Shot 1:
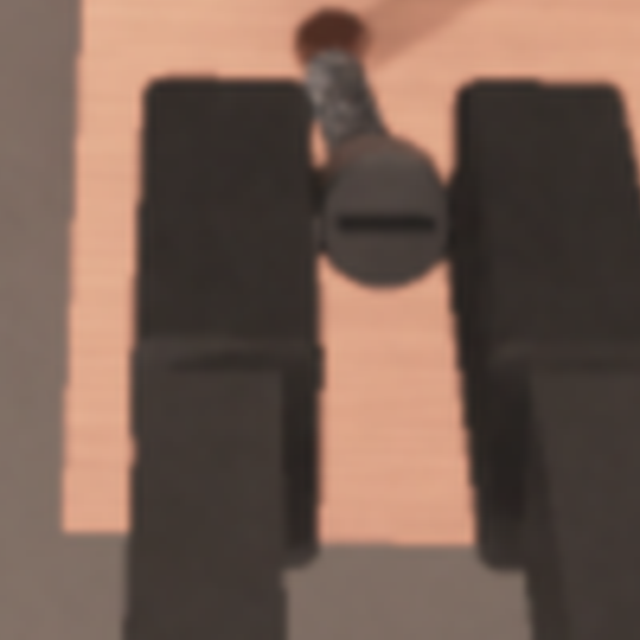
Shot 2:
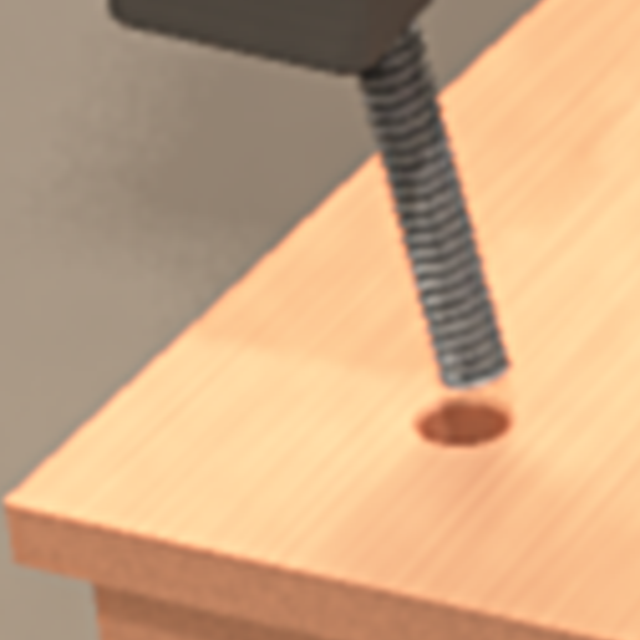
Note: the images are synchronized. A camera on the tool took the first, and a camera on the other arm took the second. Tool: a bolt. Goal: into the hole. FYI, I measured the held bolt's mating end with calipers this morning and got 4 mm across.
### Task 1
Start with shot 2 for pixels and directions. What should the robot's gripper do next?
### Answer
Swing the bolt's rear end 11 degrees to the right and 7 degrees toward the viewer, pivoting on its tip. Shift the bolt 0.8 mm to the left. Then push it straight in.

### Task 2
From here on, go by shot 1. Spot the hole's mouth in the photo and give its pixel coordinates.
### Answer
[333, 45]

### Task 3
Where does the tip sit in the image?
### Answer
[335, 78]

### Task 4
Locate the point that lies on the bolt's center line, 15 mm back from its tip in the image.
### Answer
[359, 146]

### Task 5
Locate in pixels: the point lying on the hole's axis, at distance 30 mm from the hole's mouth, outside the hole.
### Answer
[362, 300]

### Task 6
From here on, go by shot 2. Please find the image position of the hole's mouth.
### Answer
[464, 420]

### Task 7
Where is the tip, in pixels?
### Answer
[476, 376]

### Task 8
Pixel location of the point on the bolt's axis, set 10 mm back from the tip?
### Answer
[428, 201]

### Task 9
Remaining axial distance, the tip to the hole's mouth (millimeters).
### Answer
2.9 mm

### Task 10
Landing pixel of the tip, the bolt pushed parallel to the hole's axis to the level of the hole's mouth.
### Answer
[479, 423]

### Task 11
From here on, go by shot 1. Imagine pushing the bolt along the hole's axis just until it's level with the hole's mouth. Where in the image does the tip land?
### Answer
[332, 57]

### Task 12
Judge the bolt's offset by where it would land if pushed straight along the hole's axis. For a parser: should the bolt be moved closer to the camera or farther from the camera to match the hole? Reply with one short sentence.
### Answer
It should be moved closer to the camera.

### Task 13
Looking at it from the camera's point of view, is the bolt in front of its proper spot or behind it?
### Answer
behind

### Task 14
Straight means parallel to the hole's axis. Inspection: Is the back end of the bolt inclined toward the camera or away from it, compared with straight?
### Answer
The back end is inclined 12° toward the camera.

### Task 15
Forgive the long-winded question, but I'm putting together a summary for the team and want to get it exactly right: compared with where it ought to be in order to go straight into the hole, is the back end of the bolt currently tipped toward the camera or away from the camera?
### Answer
Toward
